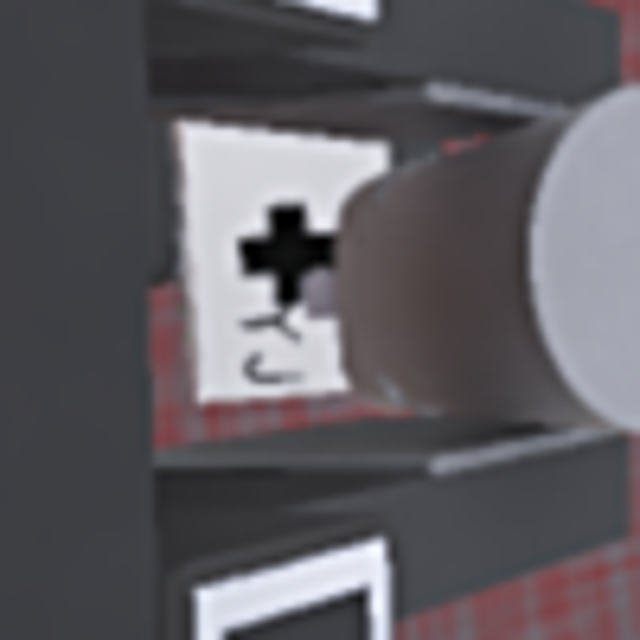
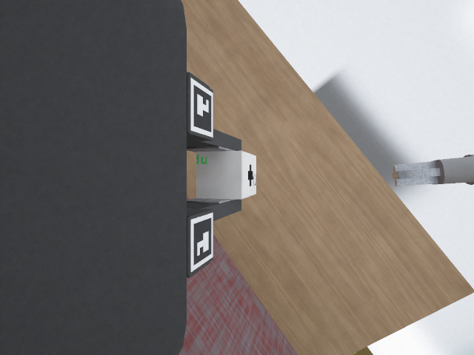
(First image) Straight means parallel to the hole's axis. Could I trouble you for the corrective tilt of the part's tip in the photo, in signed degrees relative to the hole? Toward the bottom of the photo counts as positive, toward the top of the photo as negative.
-2°

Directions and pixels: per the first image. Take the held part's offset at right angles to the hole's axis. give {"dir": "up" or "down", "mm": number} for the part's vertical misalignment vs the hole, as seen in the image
{"dir": "down", "mm": 4.4}

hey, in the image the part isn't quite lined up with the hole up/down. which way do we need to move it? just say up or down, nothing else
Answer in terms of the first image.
up

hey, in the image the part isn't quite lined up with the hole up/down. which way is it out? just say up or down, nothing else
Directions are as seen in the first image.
down

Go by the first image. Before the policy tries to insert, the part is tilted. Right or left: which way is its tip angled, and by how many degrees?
Left, 5 degrees

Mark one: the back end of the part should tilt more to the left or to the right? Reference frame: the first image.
left

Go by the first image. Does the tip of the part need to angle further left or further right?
Further right
